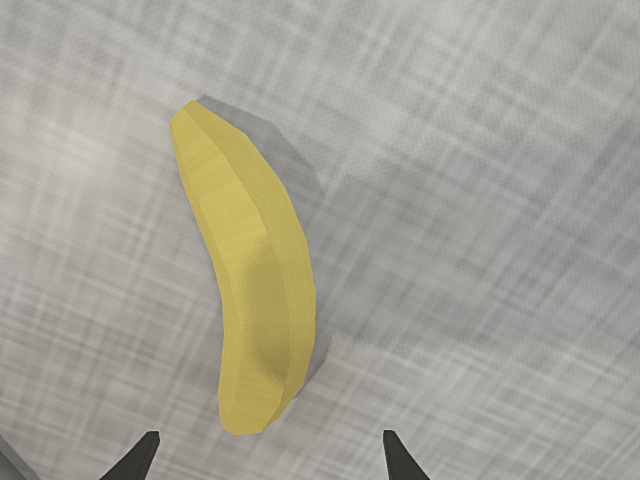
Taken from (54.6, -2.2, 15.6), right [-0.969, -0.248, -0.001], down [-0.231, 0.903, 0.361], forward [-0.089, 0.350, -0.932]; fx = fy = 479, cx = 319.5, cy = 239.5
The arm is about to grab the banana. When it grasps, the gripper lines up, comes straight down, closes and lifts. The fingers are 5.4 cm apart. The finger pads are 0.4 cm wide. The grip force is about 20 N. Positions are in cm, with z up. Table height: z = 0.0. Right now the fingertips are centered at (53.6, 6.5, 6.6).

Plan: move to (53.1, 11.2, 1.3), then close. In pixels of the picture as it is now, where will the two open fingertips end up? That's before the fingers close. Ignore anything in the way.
(201, 431) and (343, 430)

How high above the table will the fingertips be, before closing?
1.3 cm

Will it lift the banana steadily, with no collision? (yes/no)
no

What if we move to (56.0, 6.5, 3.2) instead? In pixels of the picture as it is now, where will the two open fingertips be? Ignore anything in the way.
(115, 337) and (293, 337)

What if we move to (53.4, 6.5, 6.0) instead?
(172, 421) and (387, 421)

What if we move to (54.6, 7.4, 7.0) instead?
(109, 473) and (336, 472)

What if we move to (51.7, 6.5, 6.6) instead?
(238, 451) and (459, 451)
